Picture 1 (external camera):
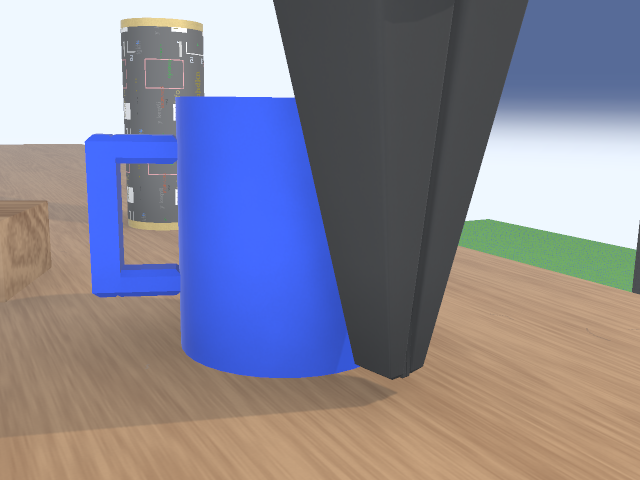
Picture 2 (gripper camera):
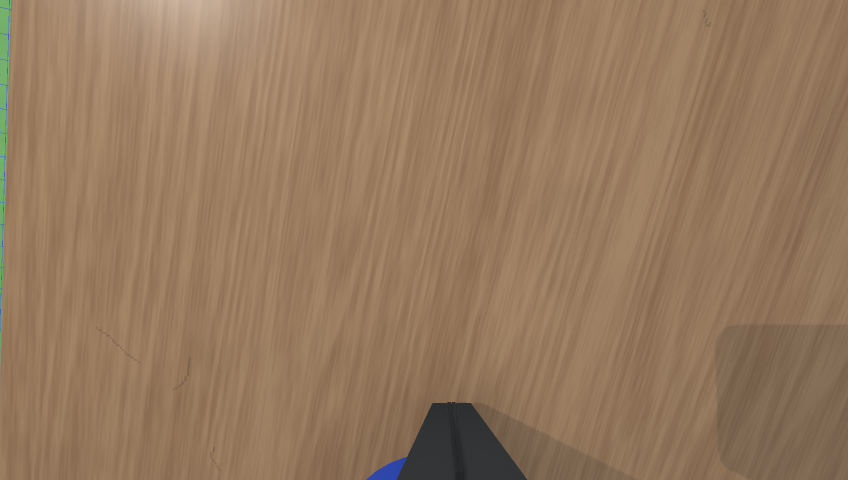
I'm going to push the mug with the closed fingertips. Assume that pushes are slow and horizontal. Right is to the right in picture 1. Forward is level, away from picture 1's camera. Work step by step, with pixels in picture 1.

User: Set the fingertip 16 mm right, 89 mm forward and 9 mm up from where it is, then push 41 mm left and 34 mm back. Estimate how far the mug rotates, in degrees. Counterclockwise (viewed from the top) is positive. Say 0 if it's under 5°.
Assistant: Center of mass: (267, 239)
Path: (406, 268) to (307, 288)
The line of the push goes through the center of mass.
That leaves almost no lever to turn it.
Answer: 0
